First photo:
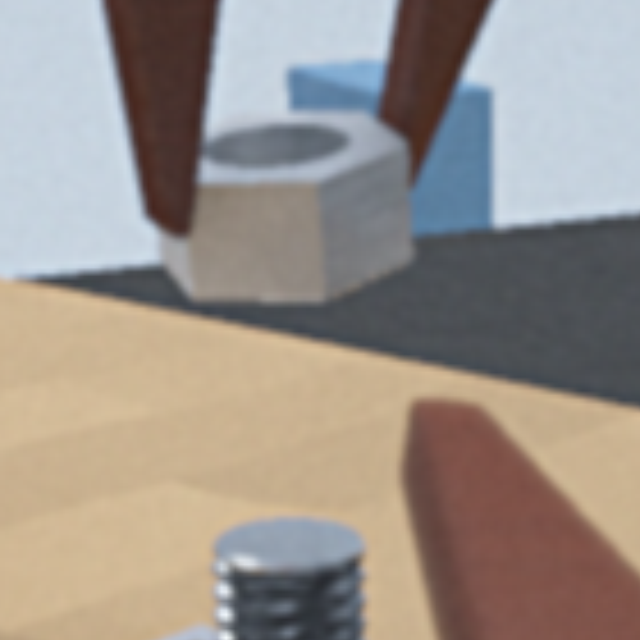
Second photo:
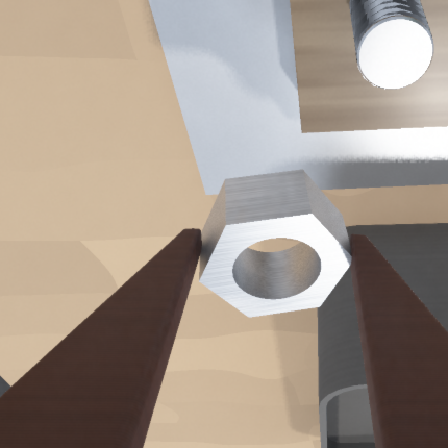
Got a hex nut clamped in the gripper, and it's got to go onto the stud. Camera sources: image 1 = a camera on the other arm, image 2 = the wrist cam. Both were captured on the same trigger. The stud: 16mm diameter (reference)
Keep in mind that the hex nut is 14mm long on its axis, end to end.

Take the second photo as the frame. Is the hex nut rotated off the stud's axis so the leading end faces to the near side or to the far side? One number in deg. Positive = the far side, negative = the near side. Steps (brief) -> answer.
Leading end at [272, 223]
10 mm back along its center line: [276, 256]
If it were straight, that would be at [269, 259]
The difference has a component of 2.3 px to the near side
At about 3.37 px/mm, that's 2.3 / 3.37 = 0.7 mm
Its tail end leans asin(0.7 / 10) = 4° that way, so its leading end points to the far side
Answer: 4
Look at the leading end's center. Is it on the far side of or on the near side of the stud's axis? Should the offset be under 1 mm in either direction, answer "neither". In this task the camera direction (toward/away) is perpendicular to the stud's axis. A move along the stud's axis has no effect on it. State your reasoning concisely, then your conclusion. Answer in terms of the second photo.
The second photo: leading end at [272, 223], stud at [395, 55]
The first photo: leading end at [284, 260], stud at [288, 539]
Let g be the gap along the axis, d the offset away from the second photo's camera, and s the offset to the right in the second photo
s ≈ -26.8 mm
In the second photo it looks 24.5 mm out along the axis: 0.48 g + 0.85 d + 0.23 s = 24.5
In the first photo it looks 31.6 mm out along the axis: 0.95 g + 0.22 d - 0.24 s = 31.6
Solving: g = 20.9 mm, d = 24.3 mm
Answer: far side
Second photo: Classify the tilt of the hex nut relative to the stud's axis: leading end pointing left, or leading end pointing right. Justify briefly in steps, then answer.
Leading end at [272, 223]
10 mm back along its center line: [276, 256]
If it were straight, that would be at [269, 259]
The difference has a component of 6.8 px right
At about 5.11 px/mm, that's 6.8 / 5.11 = 1.3 mm
Its tail end leans asin(1.3 / 10) = 7° that way, so its leading end points left
Answer: left
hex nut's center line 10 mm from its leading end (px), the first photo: [277, 176]
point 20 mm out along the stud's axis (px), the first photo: [282, 346]
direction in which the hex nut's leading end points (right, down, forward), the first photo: [0.09, 0.90, 0.42]
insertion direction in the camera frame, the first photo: [0.05, 0.96, 0.28]
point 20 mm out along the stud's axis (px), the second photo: [408, 113]
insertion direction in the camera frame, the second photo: [-0.02, -0.75, 0.66]
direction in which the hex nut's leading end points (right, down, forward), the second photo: [-0.15, -0.69, 0.70]
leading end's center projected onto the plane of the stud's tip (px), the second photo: [276, 158]
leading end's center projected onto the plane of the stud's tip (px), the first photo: [289, 440]
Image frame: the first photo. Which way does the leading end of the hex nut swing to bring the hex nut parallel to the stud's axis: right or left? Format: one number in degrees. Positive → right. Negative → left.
-2
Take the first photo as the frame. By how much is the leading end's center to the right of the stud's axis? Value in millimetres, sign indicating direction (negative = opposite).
0.5
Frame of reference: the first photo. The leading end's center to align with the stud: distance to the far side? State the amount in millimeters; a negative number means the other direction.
-36.0
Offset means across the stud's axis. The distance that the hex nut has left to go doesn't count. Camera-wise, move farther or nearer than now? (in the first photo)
Nearer
